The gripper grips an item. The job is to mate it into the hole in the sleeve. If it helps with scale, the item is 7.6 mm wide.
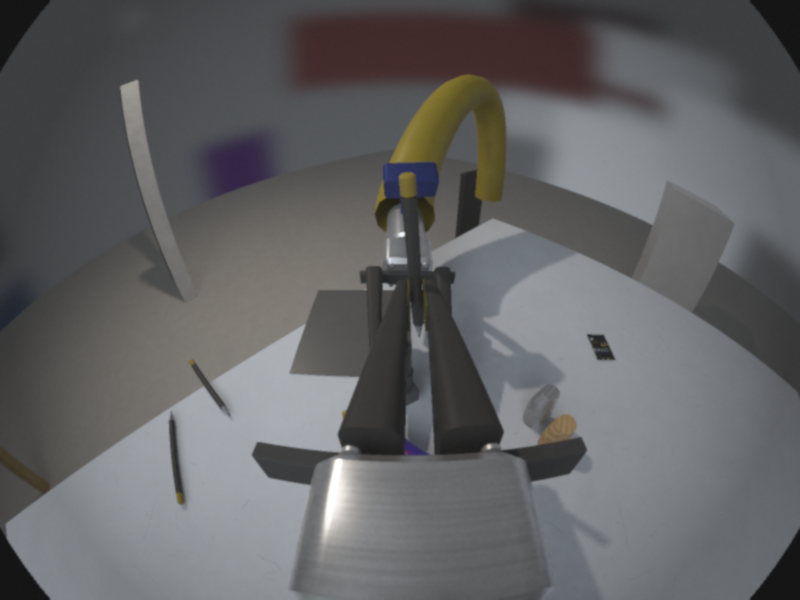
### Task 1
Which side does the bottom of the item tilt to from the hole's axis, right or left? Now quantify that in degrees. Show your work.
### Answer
Bottom at (419,337)
50 mm back along its center line: (415,279)
If it were straight, that would be at (422,276)
The difference has a component of 7.3 px left
At about 1.76 px/mm, that's 7.3 / 1.76 = 4.1 mm
Its upper end leans asin(4.1 / 50) = 5° that way, so its bottom points right
So: 5 deg right

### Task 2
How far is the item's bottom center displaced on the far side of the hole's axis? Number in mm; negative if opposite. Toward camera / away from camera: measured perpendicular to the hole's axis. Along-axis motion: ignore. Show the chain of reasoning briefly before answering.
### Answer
Bottom at (419,337), hole at (404,345)
Gap along the axis ≈ 24.3 mm
Pushed straight in, it lands at (418,359)
Its miss has a component of 14.0 px toward the camera
Scale that way ≈ 0.99 px/mm
Offset = 14.0 / 0.99 = 14.1 mm
So: -14.1

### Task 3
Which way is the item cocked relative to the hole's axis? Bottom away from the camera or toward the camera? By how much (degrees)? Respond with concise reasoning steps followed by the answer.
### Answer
If it were straight, the item would be seen about 44° from end-on
It's seen about 40° from end-on
Its upper end leans 44 - 40 = 4° toward the camera, so its bottom points away from the camera
So: 4 deg away

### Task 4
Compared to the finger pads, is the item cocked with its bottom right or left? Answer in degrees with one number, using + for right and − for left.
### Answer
3

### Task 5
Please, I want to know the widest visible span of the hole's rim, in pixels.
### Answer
11

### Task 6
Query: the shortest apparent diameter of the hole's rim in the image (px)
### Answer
8

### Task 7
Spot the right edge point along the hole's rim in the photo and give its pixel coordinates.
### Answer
(409,345)

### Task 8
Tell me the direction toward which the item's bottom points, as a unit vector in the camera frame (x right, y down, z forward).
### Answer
[0.09, 0.74, 0.67]

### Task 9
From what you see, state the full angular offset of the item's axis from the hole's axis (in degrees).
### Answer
6
